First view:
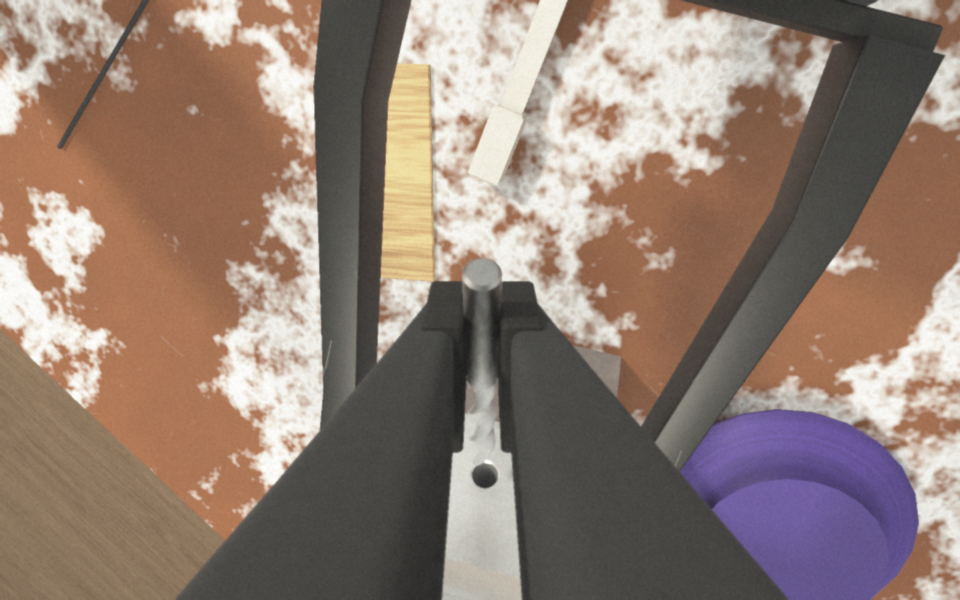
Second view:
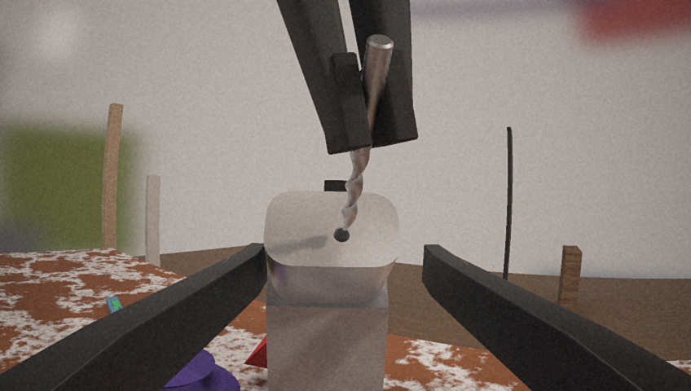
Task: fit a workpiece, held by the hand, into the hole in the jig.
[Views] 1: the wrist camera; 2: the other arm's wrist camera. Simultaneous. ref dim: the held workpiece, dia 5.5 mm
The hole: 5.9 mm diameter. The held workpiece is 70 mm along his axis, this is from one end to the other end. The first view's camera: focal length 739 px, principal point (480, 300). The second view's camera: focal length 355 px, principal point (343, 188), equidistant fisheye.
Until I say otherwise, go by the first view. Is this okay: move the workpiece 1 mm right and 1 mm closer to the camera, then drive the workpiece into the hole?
Yes. It's already straight, so go ahead.
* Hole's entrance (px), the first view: (485, 474)
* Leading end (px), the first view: (482, 455)
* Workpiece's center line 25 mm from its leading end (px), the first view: (482, 408)
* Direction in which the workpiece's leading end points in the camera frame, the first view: [0.00, 0.53, 0.85]
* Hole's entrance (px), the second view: (341, 234)
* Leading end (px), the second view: (346, 224)
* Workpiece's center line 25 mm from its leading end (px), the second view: (355, 179)
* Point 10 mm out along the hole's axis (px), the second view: (344, 220)
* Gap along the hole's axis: 9 mm
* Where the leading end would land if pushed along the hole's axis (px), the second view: (344, 236)
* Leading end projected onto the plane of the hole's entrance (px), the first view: (482, 469)
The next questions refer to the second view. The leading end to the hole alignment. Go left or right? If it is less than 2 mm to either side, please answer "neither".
neither
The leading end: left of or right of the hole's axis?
Right
